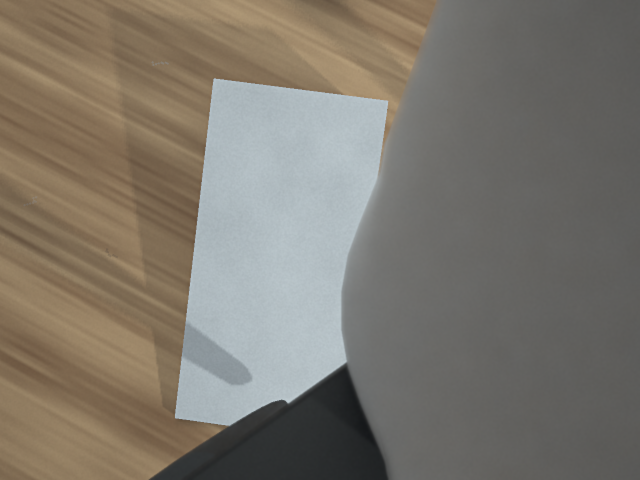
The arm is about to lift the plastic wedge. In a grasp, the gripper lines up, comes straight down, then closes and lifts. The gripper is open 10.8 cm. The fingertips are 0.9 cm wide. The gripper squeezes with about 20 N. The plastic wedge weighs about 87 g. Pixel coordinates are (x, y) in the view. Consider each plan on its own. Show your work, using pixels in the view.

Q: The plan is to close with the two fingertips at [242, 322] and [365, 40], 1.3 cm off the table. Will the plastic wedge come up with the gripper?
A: Way in: clear.
The fingers overlap it by 1.4 cm from their tips.
They meet a corner or a slope.
That's too steep for friction to hold.
Answer: No.

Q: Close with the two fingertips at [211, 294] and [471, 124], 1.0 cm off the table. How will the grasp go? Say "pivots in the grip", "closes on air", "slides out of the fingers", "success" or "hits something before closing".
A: Way in: a finger hits the plastic wedge at [203, 286].
Answer: hits something before closing
